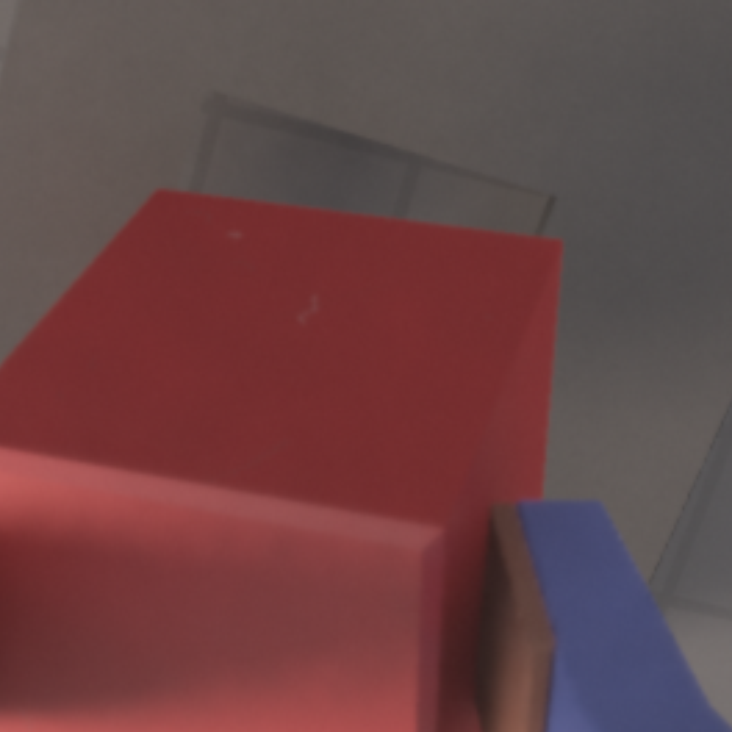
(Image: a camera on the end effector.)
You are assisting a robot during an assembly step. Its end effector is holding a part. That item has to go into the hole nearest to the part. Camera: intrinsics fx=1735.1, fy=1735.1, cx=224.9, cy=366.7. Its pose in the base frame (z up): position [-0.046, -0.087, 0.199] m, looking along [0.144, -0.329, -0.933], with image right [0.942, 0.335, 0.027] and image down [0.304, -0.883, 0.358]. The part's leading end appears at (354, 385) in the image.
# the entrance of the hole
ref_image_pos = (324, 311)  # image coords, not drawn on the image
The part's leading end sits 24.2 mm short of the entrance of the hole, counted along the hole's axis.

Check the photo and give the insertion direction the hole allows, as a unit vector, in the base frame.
[0.00, 0.00, -1.00]
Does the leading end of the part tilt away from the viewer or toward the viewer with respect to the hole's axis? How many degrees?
Toward, 5°
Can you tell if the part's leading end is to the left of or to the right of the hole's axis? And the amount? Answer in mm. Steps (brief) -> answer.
Leading end at (354, 385), hole at (324, 311)
Gap along the axis ≈ 24.2 mm
Pushed straight in, it lands at (333, 303)
Its miss has a component of 10.3 px to the right
Scale that way ≈ 9.13 px/mm
Offset = 10.3 / 9.13 = 1.1 mm
=> Right, 1.1 mm
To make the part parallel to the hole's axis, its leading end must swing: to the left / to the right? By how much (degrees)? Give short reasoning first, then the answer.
Leading end at (354, 385)
30 mm back along its center line: (255, 567)
If it were straight, that would be at (390, 522)
The difference has a component of 144.1 px to the left
At about 12.24 px/mm, that's 144.1 / 12.24 = 11.8 mm
Its rear end leans asin(11.8 / 30) = 23° that way, so its leading end points to the right
=> Left, 23°
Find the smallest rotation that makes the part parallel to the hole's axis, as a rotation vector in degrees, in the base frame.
[-17, 17, 0]
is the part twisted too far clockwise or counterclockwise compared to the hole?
counterclockwise
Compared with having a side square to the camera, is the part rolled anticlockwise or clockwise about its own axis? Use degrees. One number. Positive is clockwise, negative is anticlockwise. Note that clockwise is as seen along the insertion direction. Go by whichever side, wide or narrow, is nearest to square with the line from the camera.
-24
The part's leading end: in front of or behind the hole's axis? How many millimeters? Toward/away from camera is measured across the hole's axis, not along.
In front, 0.6 mm
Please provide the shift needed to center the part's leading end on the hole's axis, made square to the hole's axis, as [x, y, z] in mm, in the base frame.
[-0.6, -1.1, 0.0]
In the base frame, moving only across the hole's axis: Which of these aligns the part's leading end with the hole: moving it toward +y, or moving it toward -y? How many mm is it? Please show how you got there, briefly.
Move to the right ≈ -1.1 mm, along [0.83, 0.56, 0.00]
Move away from the viewer ≈ 0.6 mm, along [0.56, -0.83, 0.00]
y: -1.1 × 0.56 + 0.6 × -0.83 = -1.1 mm
=> -y, 1.1 mm
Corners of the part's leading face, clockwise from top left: (174, 195), (551, 244), (526, 565), (189, 503)
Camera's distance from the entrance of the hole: 19.1 cm
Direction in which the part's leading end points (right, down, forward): [0.34, -0.49, 0.80]
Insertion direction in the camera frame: [-0.03, -0.36, 0.93]
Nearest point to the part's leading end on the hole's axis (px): (344, 393)
